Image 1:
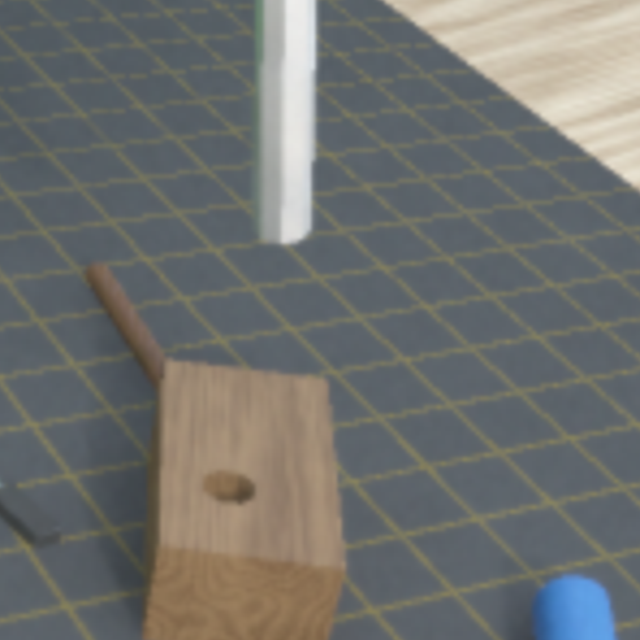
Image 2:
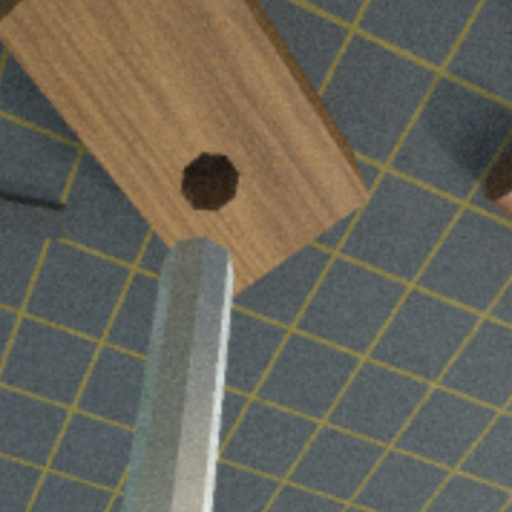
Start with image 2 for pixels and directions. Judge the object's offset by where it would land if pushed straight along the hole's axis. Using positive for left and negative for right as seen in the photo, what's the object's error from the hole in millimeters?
+3.4 mm
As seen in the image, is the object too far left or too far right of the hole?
Too far left
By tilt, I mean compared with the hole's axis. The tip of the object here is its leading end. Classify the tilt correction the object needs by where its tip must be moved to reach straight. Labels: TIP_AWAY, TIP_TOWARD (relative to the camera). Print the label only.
TIP_AWAY
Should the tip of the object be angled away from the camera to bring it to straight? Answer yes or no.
yes
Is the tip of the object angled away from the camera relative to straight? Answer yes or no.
no
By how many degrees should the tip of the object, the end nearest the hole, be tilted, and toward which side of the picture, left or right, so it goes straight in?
8° to the left
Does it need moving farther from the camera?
Yes.
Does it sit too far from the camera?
No.
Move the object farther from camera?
Yes
